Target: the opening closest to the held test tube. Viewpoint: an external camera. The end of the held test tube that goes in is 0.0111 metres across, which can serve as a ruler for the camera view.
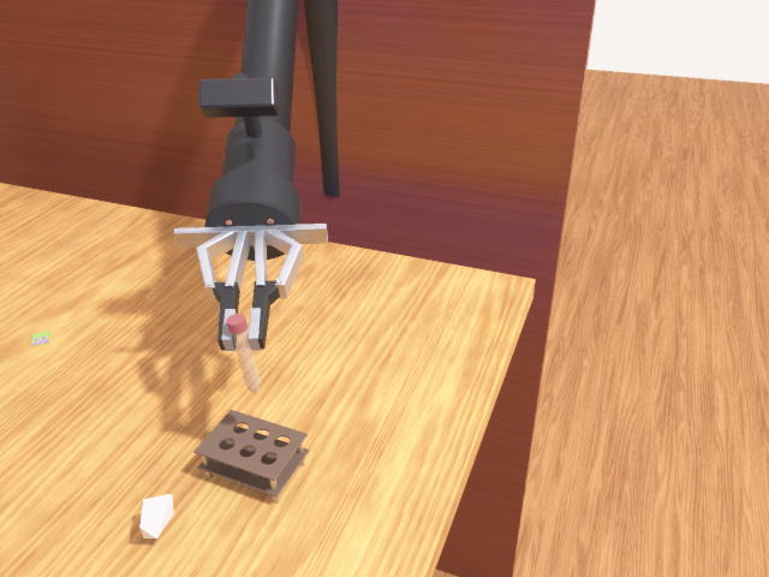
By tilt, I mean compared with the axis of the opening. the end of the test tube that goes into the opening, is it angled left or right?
right
